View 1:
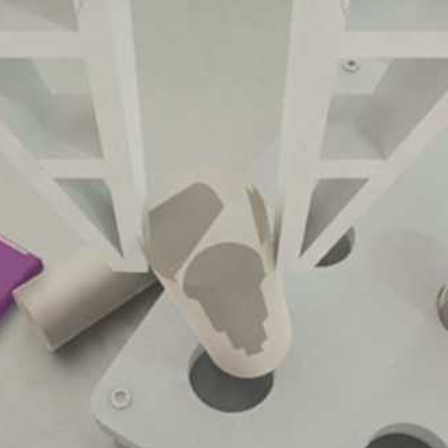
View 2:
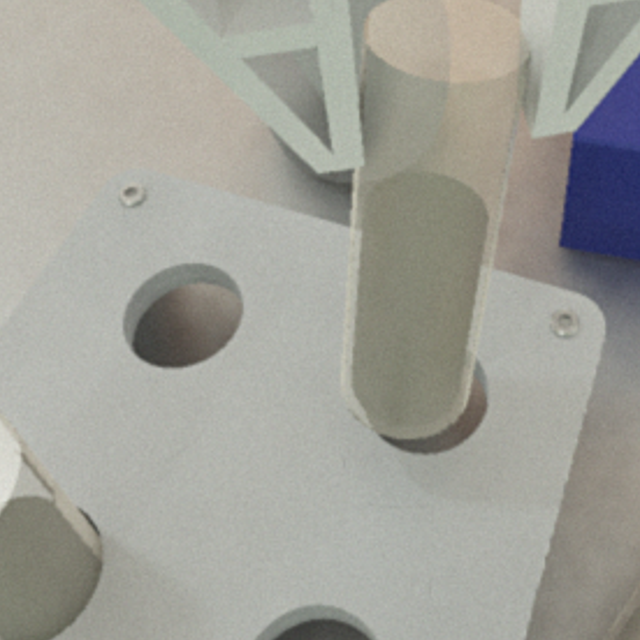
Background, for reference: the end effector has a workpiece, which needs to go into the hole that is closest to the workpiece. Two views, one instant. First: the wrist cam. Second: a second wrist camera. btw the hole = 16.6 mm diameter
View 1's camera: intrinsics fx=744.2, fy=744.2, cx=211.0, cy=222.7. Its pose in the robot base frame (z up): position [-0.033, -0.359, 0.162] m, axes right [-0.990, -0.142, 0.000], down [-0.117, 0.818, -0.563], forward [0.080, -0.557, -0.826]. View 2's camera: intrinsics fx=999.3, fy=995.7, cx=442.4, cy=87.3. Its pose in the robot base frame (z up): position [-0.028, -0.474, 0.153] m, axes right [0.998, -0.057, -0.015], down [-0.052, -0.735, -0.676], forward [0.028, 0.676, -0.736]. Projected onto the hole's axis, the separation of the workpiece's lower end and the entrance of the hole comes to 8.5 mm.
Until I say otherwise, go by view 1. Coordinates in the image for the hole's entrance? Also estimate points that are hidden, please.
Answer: [231, 370]
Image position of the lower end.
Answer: [248, 335]
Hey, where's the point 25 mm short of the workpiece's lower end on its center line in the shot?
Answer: [230, 293]
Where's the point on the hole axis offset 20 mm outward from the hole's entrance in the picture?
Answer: [234, 322]
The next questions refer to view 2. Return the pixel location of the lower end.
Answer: [404, 388]
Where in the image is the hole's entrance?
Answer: [425, 392]
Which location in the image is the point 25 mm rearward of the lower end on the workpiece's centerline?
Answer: [422, 240]
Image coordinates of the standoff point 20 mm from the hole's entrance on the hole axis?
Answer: [421, 314]
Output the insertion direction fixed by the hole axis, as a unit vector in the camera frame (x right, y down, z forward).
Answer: [0.01, 0.68, 0.74]
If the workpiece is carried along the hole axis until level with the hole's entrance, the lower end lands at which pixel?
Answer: [407, 418]
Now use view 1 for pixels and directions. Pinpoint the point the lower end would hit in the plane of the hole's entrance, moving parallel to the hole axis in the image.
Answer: [246, 355]
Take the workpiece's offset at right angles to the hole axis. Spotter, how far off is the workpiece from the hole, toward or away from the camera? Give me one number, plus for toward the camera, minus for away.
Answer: -3.3 mm
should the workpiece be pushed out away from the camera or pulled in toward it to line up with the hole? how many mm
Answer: pulled in toward the camera, 3.3 mm
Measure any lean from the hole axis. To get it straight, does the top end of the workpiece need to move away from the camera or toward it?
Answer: Away
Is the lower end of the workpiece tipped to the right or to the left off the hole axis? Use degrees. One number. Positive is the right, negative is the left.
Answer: 8
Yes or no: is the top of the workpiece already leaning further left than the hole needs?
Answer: yes
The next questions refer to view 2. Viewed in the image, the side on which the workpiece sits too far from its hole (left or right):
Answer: Left
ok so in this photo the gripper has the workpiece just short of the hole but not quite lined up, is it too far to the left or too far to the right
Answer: too far to the left
